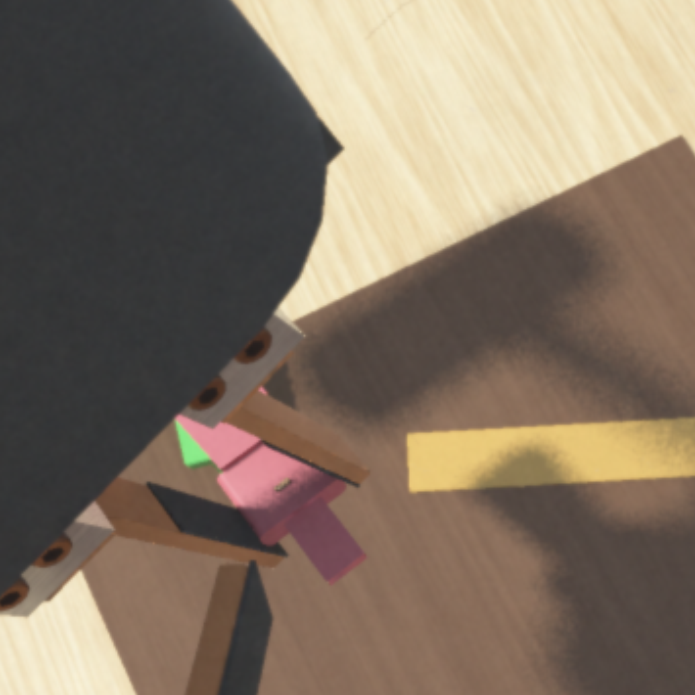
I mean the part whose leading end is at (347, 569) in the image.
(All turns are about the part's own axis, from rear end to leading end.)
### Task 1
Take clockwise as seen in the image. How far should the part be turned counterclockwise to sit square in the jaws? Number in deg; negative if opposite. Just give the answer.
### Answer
15
